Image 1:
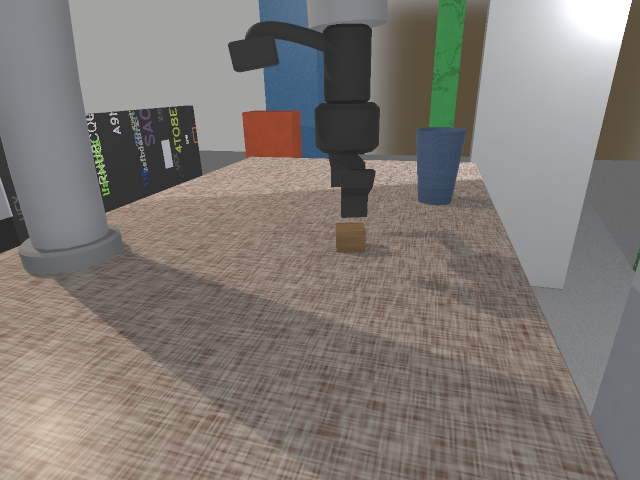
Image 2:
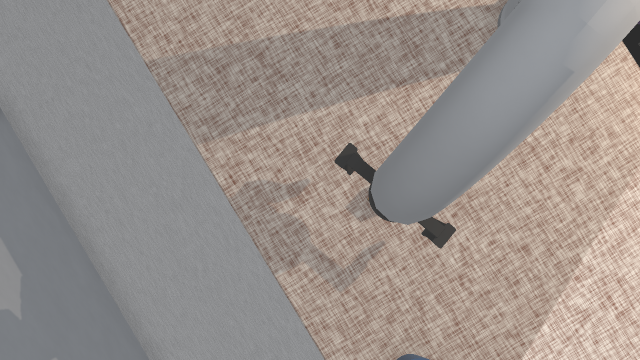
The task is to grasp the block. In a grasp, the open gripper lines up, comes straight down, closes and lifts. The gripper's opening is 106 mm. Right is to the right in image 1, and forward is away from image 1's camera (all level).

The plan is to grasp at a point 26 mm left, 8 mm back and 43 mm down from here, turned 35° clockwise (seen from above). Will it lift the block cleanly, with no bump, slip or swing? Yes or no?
No
